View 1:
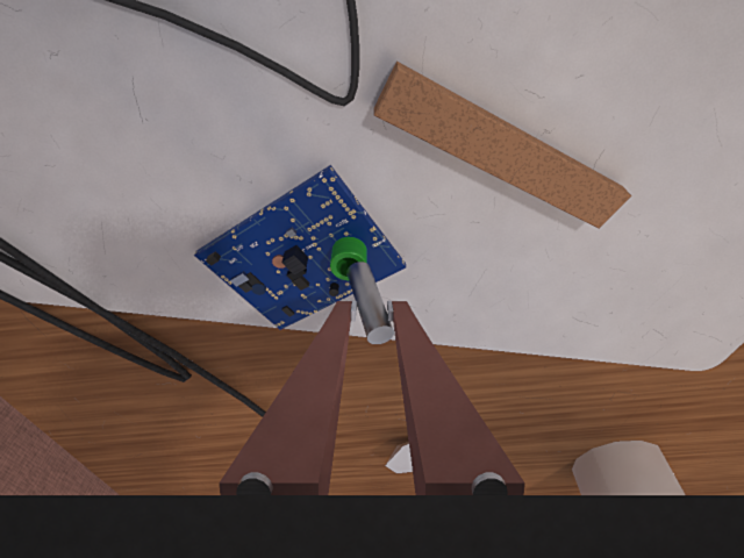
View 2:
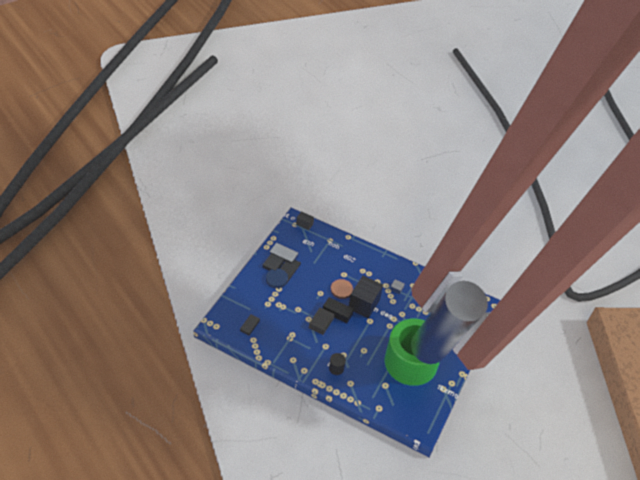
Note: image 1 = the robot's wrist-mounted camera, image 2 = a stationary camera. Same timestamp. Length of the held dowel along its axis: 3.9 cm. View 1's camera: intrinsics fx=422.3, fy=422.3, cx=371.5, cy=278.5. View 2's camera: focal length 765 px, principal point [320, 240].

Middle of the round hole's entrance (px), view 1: [348, 267]
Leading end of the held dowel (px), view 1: [358, 271]
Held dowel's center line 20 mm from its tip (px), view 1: [369, 302]
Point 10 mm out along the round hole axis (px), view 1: [347, 281]
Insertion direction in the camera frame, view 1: [0.00, -0.65, 0.76]
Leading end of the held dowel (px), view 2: [429, 346]
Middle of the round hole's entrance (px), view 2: [417, 340]
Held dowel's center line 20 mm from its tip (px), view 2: [447, 324]
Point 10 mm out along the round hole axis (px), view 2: [423, 322]
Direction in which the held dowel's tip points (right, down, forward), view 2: [-0.12, 0.43, 0.89]
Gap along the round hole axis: 3 mm
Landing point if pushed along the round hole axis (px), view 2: [427, 352]
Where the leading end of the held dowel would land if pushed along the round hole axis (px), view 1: [358, 266]
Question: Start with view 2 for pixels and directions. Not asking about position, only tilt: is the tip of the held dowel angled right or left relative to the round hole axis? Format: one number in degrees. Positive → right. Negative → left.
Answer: -8
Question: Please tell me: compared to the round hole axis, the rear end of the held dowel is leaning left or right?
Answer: Right
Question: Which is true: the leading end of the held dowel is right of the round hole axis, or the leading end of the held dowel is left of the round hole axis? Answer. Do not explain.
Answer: Right
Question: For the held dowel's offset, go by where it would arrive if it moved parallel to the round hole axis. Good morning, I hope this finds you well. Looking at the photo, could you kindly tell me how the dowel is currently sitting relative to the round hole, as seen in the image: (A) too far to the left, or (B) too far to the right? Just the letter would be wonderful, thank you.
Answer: B
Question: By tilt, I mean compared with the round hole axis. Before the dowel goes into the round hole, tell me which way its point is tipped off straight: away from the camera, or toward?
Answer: Away
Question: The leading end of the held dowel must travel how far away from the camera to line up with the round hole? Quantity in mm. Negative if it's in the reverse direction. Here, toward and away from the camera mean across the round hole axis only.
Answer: 3
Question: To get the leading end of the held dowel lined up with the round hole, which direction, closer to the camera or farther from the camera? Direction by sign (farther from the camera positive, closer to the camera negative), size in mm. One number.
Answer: 3
